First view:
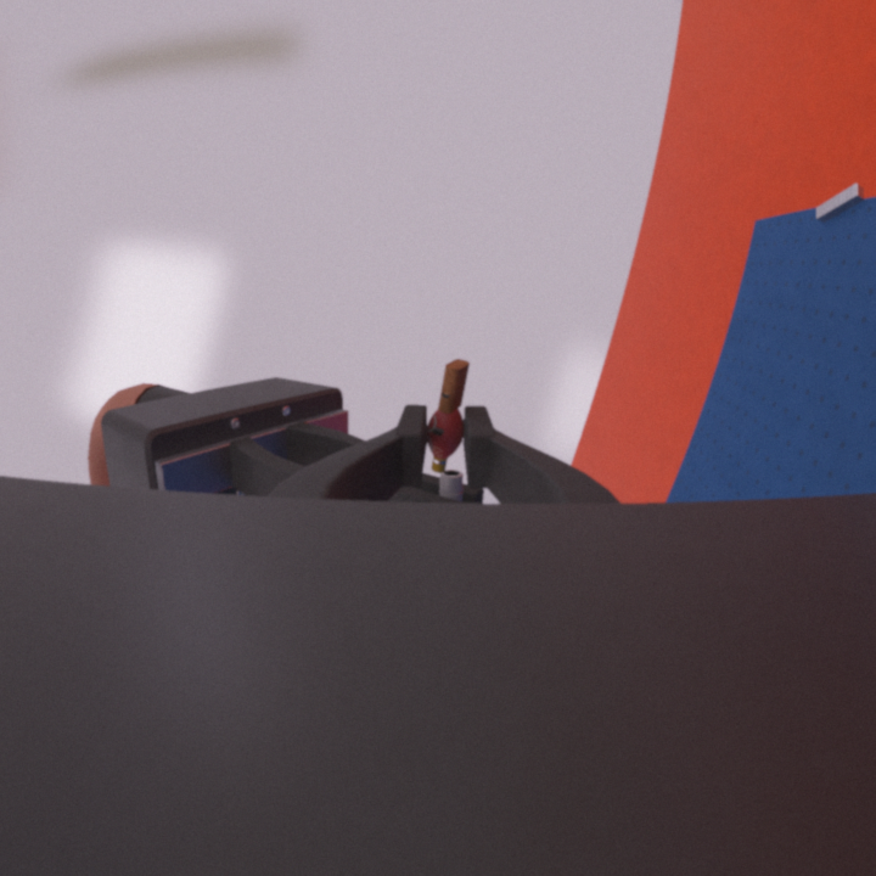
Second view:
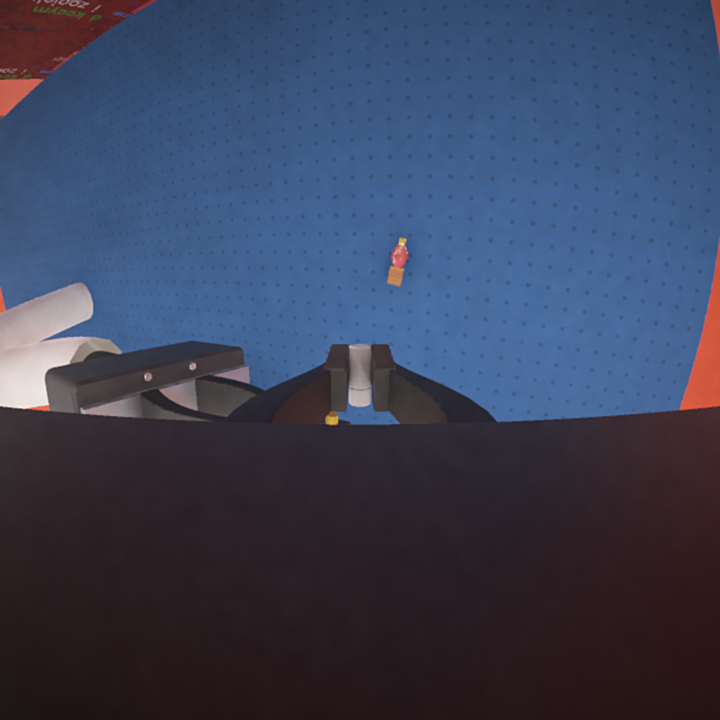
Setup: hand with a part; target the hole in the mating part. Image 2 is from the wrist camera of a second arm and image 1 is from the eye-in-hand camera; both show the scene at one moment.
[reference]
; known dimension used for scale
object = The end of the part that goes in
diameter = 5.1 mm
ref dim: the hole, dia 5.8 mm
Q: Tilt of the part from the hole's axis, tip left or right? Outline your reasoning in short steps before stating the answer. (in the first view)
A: Tip at [438, 469]
30 mm back along its center line: [452, 391]
If it were straight, that would be at [439, 385]
The difference has a component of 13.6 px right
At about 2.99 px/mm, that's 13.6 / 2.99 = 4.5 mm
Its back end leans asin(4.5 / 30) = 9° that way, so its tip points left
Answer: left
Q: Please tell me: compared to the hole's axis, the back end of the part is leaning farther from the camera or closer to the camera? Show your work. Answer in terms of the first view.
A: If it were straight, the part would be seen about 71° from end-on
It's seen about 60° from end-on
Its back end leans 71 - 60 = 11° closer to the camera, so its tip points farther from the camera
Answer: closer
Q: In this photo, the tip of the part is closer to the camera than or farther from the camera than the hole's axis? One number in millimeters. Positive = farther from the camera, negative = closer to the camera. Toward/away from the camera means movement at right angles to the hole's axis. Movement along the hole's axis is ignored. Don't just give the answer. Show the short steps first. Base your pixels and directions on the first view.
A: The first view: tip at [438, 469], hole at [451, 473]
The second view: tip at [332, 414], hole at [359, 403]
Let g be the gap along the axis, d the offset away from the first view's camera, and s the offset to the right in the first view
s ≈ -5.0 mm
In the first view it looks 1.2 mm out along the axis: 0.94 g + 0.34 d = 1.2
In the second view it looks -11.5 mm across the axis (right is positive): 0.87 d + 0.49 s = -11.5
Solving: g = 5.0 mm, d = -10.4 mm
Answer: -10.4
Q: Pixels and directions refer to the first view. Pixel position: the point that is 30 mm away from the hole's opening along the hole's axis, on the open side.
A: [453, 395]
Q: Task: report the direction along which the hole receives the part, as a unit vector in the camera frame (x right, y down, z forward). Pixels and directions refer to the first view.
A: [-0.01, 0.96, 0.27]
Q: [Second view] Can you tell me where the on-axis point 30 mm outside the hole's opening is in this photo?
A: [359, 468]
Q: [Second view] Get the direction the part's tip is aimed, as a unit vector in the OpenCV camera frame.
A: [0.09, -0.91, -0.41]
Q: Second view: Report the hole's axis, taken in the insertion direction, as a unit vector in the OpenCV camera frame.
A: [0.01, -0.98, -0.20]
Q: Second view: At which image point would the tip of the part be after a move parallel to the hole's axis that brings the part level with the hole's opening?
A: [332, 402]
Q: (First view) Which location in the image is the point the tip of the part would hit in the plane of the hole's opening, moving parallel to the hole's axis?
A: [438, 482]
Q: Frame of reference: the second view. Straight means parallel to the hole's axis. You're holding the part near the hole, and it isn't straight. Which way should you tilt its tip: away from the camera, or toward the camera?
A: away
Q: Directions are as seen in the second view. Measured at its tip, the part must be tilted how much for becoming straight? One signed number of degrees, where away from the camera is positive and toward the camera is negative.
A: +13°
